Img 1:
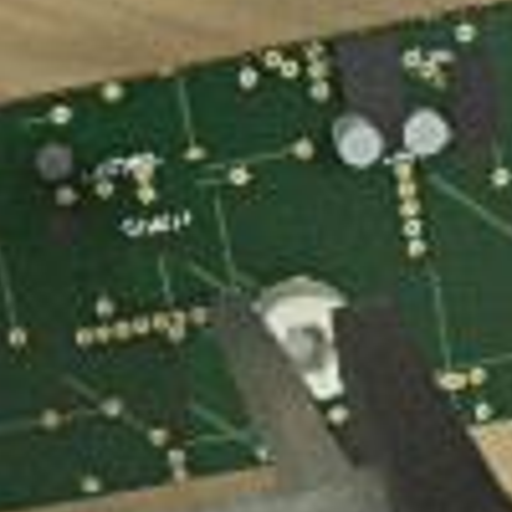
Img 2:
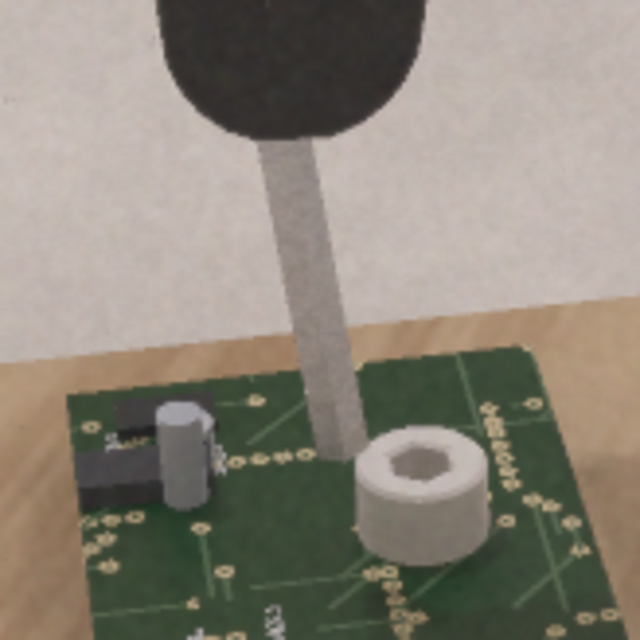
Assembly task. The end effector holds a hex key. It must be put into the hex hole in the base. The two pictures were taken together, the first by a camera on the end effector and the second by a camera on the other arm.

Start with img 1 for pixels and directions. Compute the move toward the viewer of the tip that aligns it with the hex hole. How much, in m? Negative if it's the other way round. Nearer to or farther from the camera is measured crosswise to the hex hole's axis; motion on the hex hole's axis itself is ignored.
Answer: -0.007
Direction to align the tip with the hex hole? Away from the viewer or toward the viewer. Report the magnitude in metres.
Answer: 0.007 m away
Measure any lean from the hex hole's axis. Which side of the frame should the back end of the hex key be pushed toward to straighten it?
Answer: Left
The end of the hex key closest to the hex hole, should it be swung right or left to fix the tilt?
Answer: It should be swung right.
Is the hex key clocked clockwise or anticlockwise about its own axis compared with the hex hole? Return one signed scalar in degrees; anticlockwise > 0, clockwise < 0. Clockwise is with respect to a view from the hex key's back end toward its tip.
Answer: 0
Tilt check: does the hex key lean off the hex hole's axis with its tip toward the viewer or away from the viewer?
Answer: away
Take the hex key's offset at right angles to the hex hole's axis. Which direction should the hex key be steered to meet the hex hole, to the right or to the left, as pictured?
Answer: It should be steered to the right.
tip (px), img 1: [233, 311]
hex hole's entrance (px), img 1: [305, 350]
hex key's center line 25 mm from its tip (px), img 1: [261, 366]
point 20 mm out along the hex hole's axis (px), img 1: [326, 425]
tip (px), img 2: [342, 449]
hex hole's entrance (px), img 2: [420, 460]
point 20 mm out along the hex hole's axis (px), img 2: [410, 233]
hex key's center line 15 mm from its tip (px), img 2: [308, 271]
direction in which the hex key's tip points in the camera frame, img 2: [0.15, 0.83, 0.54]
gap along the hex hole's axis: 0.006 m
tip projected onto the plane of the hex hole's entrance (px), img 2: [346, 511]
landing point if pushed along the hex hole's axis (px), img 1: [231, 295]
